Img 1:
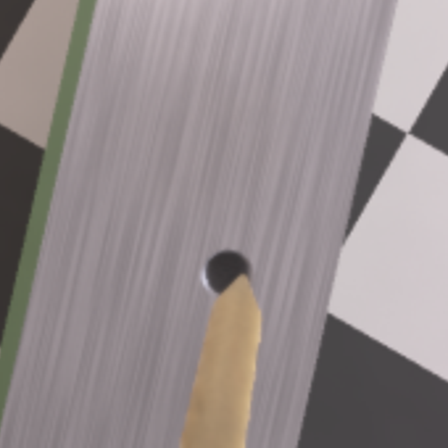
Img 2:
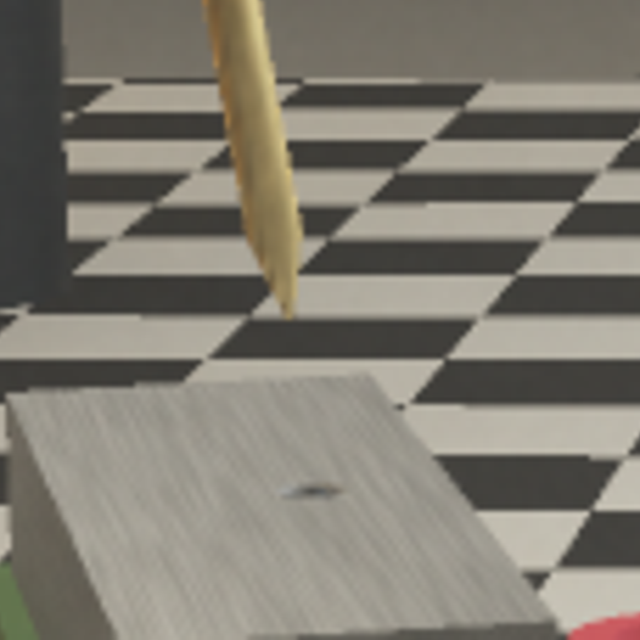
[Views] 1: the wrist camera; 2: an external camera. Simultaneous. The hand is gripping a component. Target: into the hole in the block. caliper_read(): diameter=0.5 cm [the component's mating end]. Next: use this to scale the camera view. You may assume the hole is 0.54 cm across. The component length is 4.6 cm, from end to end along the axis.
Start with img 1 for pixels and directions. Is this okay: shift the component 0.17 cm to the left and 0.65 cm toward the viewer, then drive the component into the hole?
Not yet. That move goes the wrong way. Swing the component's tail end 10° to the right, pivoting on its tip. Shift the component 0.17 cm to the left and 0.65 cm away from the viewer. Then guide it straight in.
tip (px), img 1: (243, 278)
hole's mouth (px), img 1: (227, 275)
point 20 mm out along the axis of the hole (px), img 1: (240, 373)
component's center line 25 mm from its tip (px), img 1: (213, 439)
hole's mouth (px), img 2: (311, 490)
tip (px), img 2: (290, 318)
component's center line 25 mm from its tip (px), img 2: (239, 48)
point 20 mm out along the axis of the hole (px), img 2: (305, 265)
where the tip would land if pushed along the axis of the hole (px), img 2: (294, 476)
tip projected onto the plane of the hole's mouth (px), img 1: (234, 220)
